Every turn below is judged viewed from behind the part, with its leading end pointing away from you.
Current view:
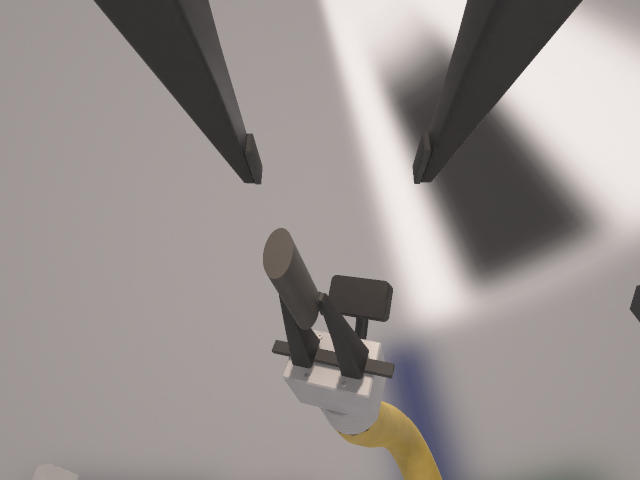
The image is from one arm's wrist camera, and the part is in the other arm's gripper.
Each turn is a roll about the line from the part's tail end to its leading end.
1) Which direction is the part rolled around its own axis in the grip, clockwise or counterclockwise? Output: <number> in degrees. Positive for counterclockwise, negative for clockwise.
-19.2
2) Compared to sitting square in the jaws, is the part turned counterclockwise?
No
